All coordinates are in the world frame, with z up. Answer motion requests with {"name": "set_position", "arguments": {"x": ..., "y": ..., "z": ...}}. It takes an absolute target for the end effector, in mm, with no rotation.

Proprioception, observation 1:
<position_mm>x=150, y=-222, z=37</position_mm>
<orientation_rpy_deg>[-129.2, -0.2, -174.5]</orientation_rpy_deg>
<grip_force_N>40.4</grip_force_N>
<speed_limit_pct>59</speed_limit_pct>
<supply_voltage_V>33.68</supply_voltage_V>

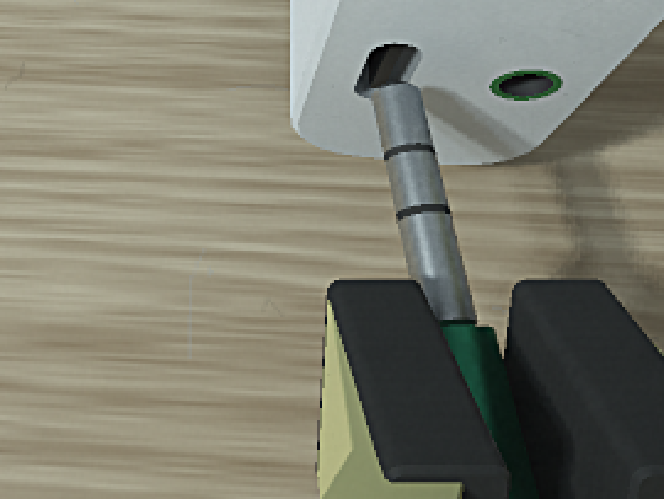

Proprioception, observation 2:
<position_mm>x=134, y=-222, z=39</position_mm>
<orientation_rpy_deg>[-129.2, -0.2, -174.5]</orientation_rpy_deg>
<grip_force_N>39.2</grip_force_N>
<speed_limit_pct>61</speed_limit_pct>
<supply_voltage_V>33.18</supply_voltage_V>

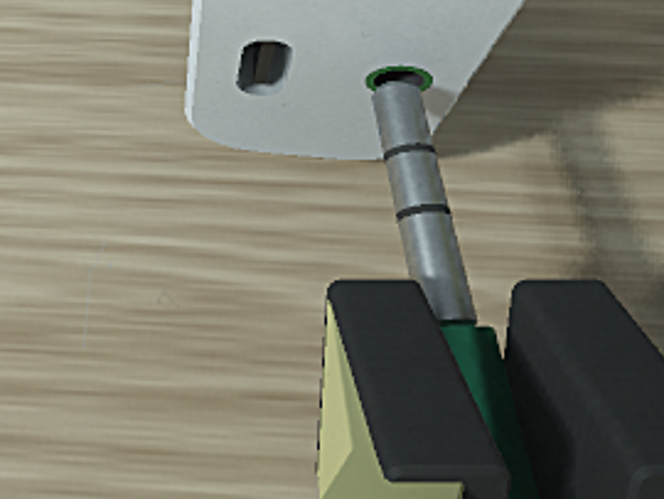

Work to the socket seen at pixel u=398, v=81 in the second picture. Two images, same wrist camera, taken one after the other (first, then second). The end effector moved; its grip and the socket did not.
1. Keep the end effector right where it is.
{"name": "set_position", "arguments": {"x": 134, "y": -222, "z": 39}}
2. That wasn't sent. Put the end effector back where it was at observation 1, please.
{"name": "set_position", "arguments": {"x": 150, "y": -222, "z": 37}}
